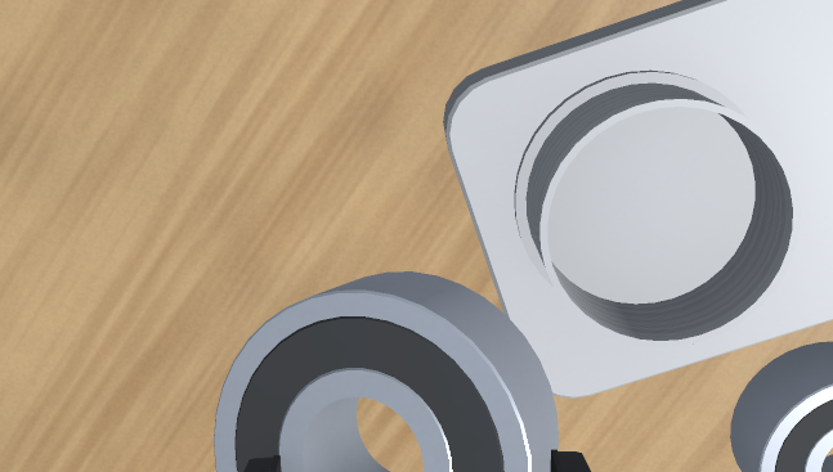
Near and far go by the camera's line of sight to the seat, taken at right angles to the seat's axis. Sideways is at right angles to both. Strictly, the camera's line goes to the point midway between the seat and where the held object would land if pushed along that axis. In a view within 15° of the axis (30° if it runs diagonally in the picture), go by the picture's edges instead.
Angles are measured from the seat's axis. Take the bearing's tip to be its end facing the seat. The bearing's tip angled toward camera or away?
away

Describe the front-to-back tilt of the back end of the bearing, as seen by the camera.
Leaning toward the camera

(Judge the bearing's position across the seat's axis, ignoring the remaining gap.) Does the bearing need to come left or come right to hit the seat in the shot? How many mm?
Right, 46.7 mm

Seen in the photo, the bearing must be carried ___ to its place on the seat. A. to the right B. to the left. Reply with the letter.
A

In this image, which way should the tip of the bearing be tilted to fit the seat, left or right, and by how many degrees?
Left, 14 degrees
